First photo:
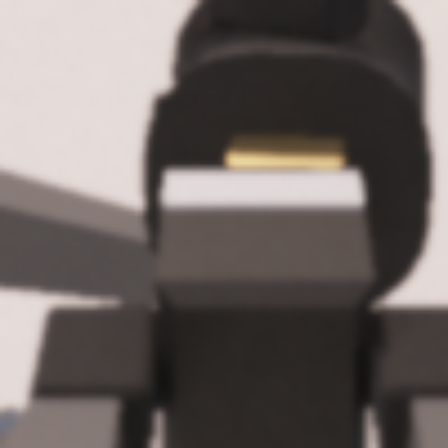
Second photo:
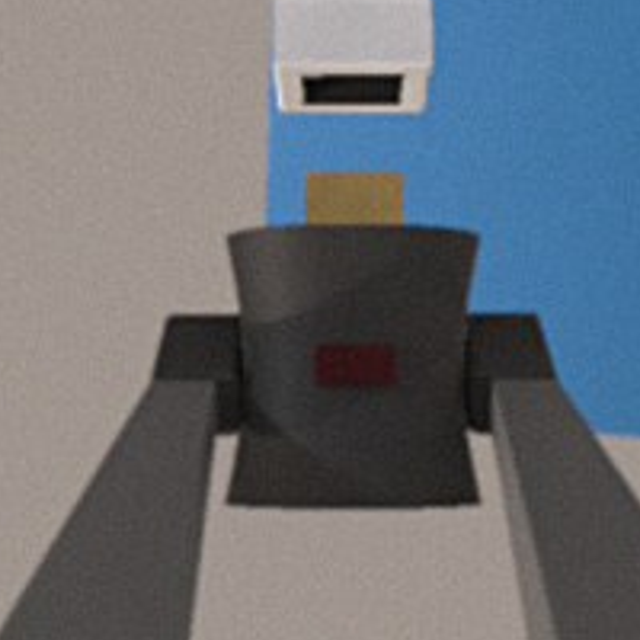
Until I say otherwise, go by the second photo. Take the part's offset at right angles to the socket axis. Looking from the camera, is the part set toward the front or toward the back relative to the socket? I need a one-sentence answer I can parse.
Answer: It is set toward the back.

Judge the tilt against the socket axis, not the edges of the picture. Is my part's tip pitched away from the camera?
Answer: No.

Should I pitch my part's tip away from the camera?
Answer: Yes.
